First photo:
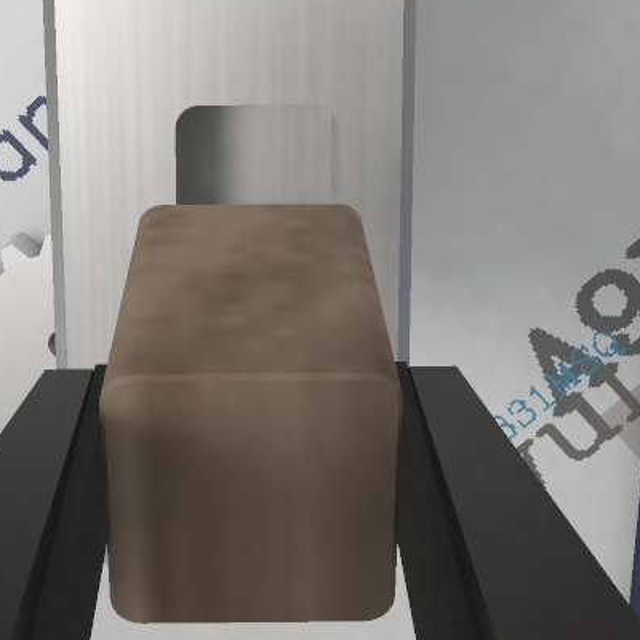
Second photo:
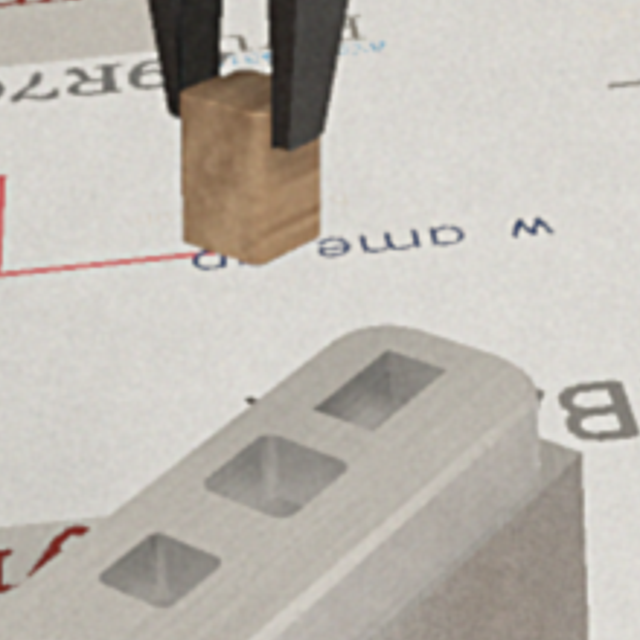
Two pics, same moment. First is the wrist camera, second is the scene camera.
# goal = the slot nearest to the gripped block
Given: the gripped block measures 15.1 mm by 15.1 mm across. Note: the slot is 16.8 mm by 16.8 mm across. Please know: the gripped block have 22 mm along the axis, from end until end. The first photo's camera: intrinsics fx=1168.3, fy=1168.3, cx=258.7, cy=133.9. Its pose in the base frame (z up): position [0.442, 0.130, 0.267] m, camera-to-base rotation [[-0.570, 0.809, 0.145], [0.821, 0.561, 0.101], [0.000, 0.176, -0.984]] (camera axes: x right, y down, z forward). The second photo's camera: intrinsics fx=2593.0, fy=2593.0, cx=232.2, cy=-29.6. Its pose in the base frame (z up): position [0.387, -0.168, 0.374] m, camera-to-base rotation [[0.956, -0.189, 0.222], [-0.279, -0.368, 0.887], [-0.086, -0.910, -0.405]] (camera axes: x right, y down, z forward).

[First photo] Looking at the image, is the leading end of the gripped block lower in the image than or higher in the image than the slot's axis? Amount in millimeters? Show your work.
Leading end at [250, 303], slot at [257, 185]
Gap along the axis ≈ 41.1 mm
Pushed straight in, it lands at [253, 177]
Its miss has a component of 7.7 px up in the image
Scale that way ≈ 9.4 px/mm
Offset = 7.7 / 9.4 = 0.8 mm
So: Higher, 0.8 mm
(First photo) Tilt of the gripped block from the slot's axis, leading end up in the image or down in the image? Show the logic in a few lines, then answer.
Leading end at [250, 303]
20 mm back along its center line: [251, 477]
If it were straight, that would be at [248, 425]
The difference has a component of 53.4 px down in the image
At about 17.78 px/mm, that's 53.4 / 17.78 = 3.0 mm
Its back end leans asin(3.0 / 20) = 9° that way, so its leading end points up in the image
So: Up
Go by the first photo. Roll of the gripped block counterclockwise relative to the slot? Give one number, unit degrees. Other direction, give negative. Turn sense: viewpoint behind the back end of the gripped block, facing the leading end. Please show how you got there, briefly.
Across its leading end, its midline runs from [141, 304] to [359, 303]
Matched to the slot, that would run from [141, 304] to [359, 303]
So it's rolled about 0°
So: 0
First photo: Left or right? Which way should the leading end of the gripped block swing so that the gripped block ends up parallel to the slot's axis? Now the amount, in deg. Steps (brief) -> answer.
Leading end at [250, 303]
20 mm back along its center line: [251, 477]
If it were straight, that would be at [248, 425]
The difference has a component of 3.5 px right
At about 18.98 px/mm, that's 3.5 / 18.98 = 0.2 mm
Its back end leans asin(0.2 / 20) = 1° that way, so its leading end points left
So: Right, 1 deg
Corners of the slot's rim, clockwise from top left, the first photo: [174, 105], [338, 104], [337, 263], [177, 263]
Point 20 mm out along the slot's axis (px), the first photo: [256, 235]
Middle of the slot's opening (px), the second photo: [275, 475]
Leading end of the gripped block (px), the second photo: [251, 239]
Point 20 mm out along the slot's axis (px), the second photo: [264, 361]
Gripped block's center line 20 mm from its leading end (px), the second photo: [251, 106]
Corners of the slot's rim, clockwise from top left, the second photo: [196, 486], [265, 430], [354, 464], [285, 522]
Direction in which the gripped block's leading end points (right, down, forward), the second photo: [0.00, 0.96, 0.29]
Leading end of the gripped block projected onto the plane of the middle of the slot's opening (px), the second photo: [274, 479]
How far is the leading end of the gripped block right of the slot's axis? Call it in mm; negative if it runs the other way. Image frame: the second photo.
-0.3
